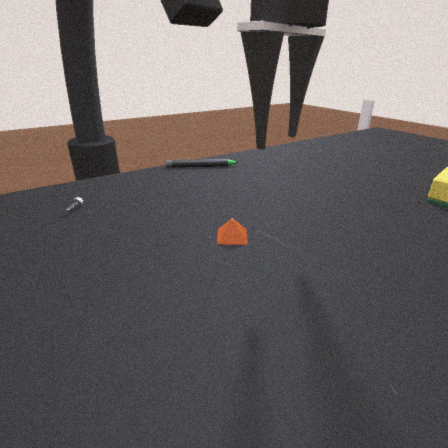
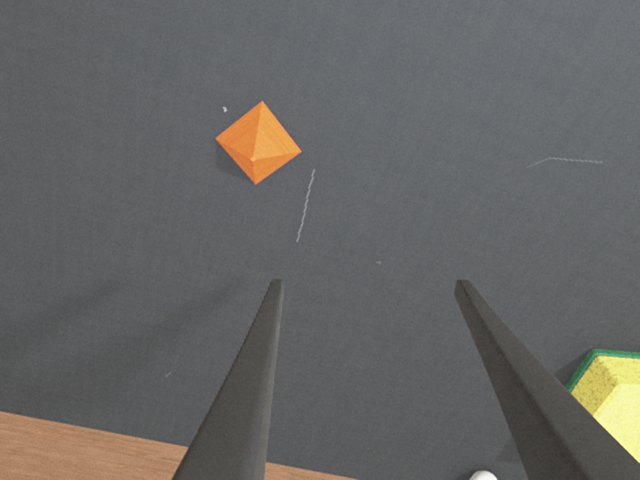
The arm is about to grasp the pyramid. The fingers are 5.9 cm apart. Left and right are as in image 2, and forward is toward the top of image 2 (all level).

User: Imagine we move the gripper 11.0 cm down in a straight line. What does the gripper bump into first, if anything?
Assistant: The table
